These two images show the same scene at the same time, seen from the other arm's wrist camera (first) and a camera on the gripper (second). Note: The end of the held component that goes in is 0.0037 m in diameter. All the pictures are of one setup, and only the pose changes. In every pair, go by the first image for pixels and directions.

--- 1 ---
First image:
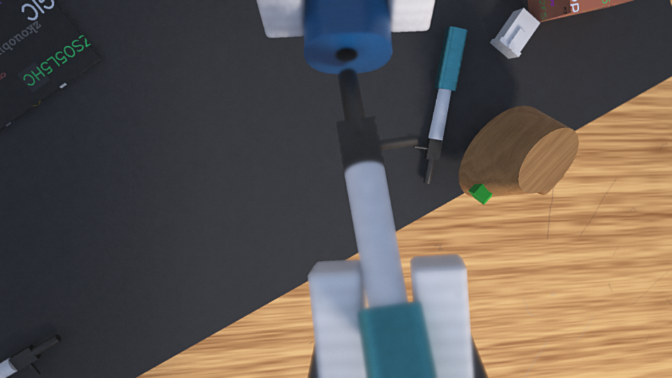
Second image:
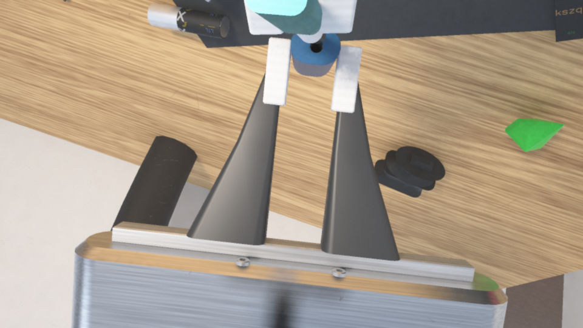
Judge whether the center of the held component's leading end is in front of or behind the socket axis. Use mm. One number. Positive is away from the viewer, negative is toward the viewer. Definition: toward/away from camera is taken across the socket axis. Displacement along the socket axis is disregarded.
2.1

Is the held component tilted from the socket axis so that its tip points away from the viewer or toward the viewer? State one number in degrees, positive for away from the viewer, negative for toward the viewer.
6

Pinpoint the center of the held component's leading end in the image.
(347, 74)

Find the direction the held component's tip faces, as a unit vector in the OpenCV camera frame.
[-0.13, -0.88, 0.45]

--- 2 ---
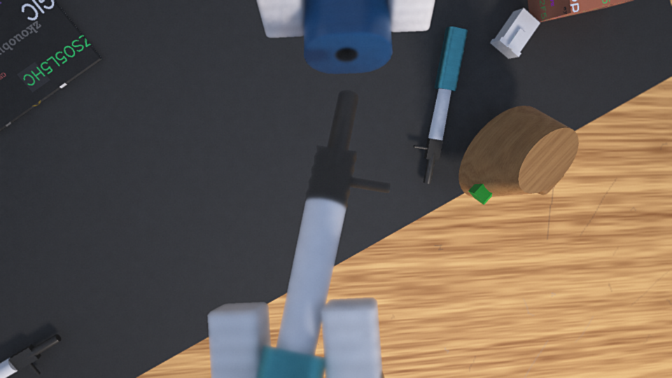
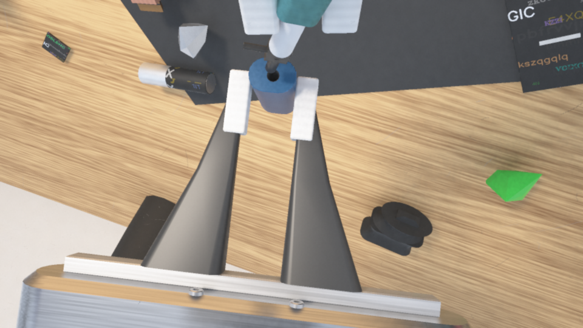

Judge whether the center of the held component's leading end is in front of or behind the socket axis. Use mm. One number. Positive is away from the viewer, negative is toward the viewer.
0.1

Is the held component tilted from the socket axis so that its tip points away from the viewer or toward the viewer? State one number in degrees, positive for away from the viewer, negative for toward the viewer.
-1

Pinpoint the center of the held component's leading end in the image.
(348, 95)

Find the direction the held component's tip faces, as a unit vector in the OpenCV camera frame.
[0.19, -0.92, 0.33]

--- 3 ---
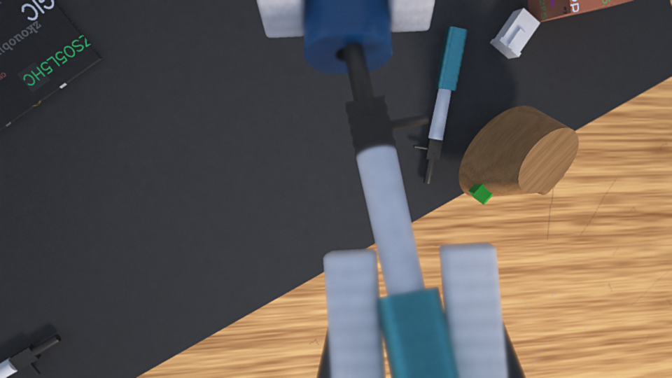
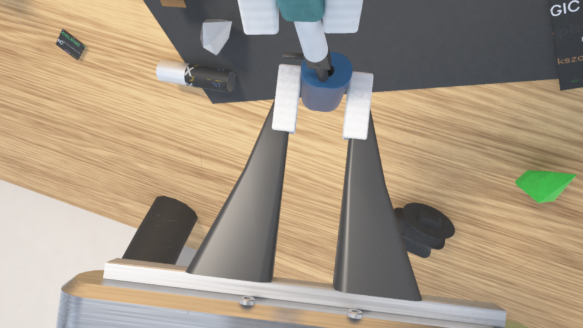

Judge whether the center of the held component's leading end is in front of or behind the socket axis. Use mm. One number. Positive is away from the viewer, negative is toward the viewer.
-2.5

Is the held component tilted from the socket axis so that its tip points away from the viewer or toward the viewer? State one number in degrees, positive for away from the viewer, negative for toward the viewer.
-3

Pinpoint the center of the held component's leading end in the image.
(353, 48)

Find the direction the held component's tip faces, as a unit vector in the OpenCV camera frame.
[-0.17, -0.94, 0.31]

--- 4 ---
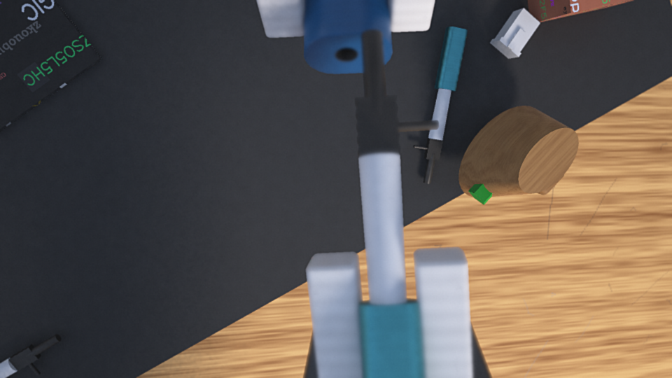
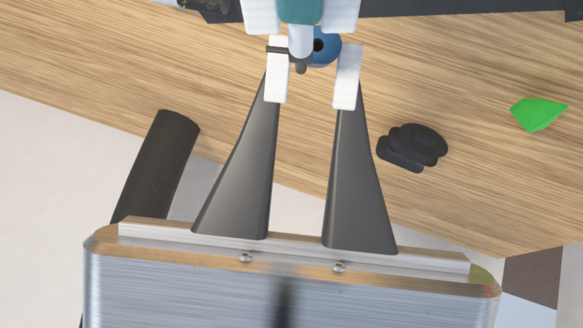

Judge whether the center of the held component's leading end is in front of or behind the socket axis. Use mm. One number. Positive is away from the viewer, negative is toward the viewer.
-8.1

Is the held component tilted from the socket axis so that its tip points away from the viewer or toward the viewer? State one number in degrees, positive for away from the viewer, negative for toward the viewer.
-15

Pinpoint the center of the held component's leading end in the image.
(371, 33)

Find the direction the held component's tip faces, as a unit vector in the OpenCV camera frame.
[-0.05, -0.99, 0.11]

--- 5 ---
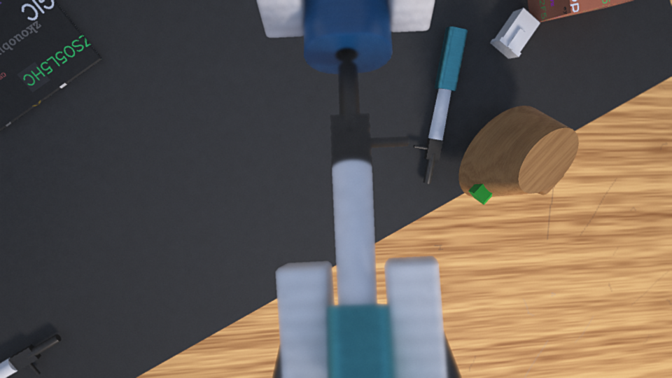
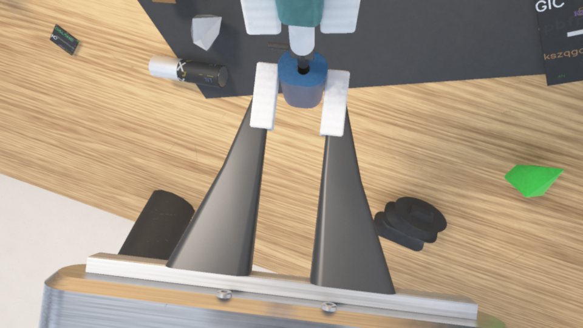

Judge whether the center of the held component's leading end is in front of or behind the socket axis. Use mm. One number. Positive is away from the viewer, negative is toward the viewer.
1.2

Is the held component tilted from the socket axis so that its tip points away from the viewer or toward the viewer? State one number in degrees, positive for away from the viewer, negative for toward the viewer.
2

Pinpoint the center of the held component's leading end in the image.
(347, 66)

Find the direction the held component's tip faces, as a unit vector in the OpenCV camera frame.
[-0.02, -0.92, 0.39]
